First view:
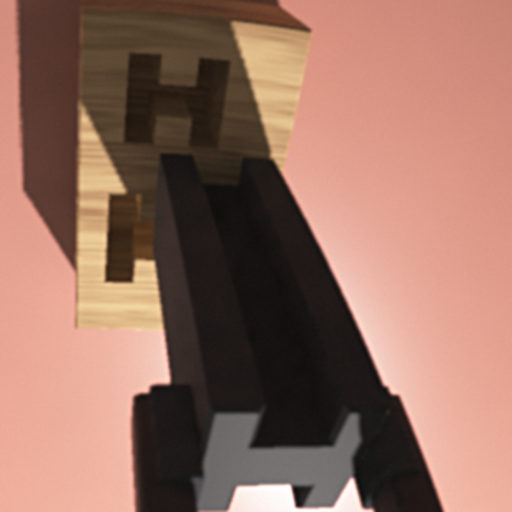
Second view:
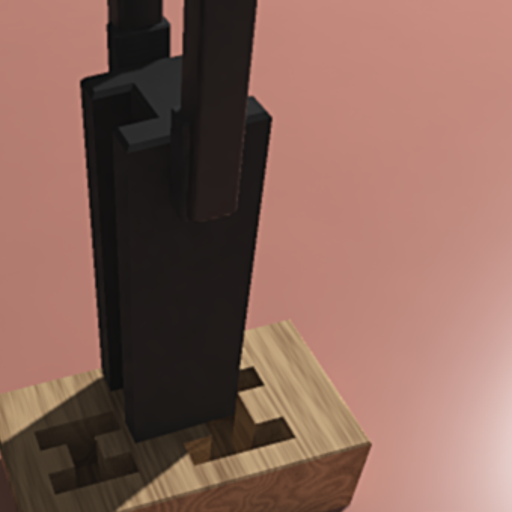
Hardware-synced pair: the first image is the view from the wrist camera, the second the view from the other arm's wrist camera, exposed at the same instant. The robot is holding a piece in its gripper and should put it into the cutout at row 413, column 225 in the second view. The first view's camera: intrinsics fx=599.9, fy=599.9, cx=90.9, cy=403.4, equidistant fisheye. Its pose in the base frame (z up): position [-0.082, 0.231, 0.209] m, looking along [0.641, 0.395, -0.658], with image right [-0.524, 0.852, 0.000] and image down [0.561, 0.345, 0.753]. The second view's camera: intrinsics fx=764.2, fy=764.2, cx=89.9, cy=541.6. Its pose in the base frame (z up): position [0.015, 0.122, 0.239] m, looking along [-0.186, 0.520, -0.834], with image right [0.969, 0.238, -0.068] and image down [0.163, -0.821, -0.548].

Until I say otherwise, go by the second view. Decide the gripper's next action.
Move the piece 21.4 mm right and 7.4 mm toward the camera. Then push it straight in.

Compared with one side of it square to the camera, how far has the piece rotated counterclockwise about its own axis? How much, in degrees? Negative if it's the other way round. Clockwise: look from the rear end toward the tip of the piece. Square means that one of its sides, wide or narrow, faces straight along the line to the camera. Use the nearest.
22
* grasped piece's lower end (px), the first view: [210, 203]
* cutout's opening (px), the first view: [160, 242]
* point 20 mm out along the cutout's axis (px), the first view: [165, 276]
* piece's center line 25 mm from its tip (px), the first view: [223, 244]
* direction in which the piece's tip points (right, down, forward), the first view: [0.00, -0.75, 0.66]
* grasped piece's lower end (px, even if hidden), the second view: [165, 395]
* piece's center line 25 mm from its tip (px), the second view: [167, 342]
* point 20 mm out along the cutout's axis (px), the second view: [230, 372]
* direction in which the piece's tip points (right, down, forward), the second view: [0.07, 0.55, 0.83]
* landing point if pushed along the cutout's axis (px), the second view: [165, 395]
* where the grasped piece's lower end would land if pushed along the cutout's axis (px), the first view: [210, 202]
